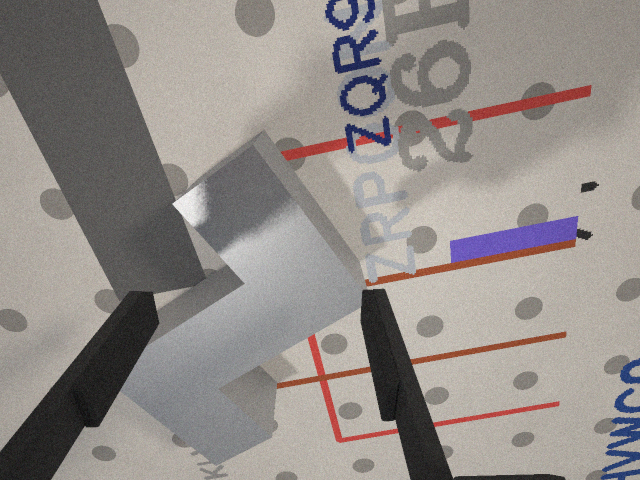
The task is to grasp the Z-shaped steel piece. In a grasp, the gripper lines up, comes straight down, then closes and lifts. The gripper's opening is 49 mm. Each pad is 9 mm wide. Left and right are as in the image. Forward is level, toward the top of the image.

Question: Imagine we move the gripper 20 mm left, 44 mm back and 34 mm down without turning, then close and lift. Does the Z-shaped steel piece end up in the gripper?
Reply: No

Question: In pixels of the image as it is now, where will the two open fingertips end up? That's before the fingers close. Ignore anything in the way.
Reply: [158, 353] and [290, 351]

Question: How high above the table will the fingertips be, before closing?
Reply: 13 mm
